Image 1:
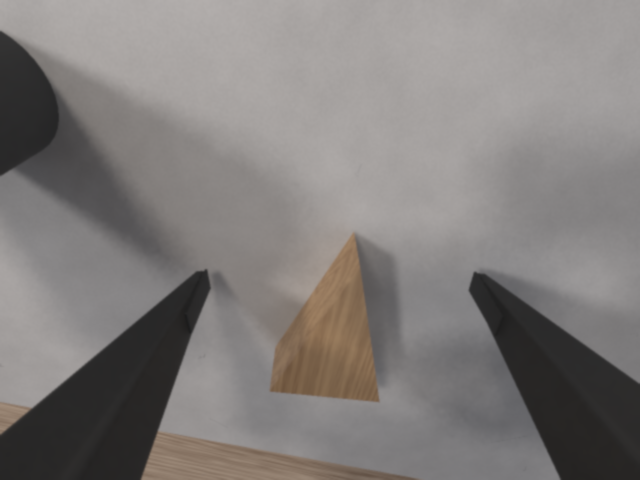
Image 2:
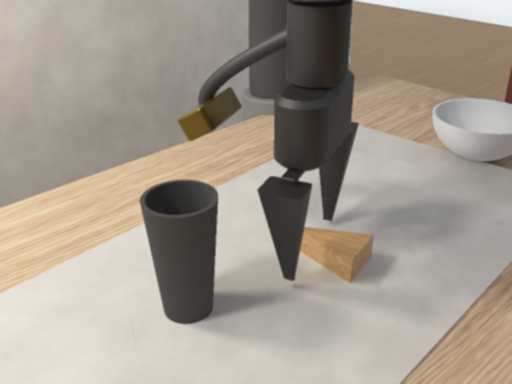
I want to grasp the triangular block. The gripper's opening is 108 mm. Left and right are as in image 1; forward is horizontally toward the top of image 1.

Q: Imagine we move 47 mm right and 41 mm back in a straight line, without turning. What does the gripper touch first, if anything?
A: The triangular block
